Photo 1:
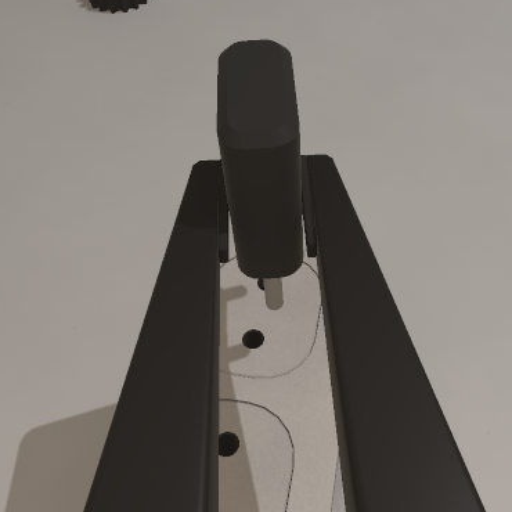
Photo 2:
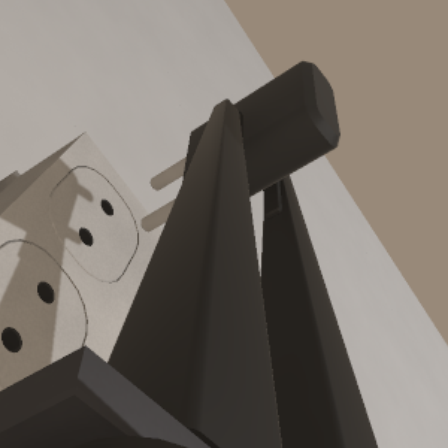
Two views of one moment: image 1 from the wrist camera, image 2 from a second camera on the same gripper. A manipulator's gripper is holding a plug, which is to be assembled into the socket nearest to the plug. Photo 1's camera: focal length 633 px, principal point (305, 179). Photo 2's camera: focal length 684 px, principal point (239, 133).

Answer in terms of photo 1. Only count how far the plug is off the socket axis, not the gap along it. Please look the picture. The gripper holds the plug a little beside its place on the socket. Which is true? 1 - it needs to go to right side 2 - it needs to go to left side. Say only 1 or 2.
2
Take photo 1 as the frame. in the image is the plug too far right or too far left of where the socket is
too far right
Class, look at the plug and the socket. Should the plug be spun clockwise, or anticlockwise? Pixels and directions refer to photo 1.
clockwise
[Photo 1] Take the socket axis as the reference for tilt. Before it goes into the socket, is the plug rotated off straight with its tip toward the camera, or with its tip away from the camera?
It's rotated with its tip away from the camera.
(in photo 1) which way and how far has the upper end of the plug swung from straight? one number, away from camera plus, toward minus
-2.3°
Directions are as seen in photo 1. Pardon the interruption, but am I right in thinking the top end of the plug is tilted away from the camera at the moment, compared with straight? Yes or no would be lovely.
No
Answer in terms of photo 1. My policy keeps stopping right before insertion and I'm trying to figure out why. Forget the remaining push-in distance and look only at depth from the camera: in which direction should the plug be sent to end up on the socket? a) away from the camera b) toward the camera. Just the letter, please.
a
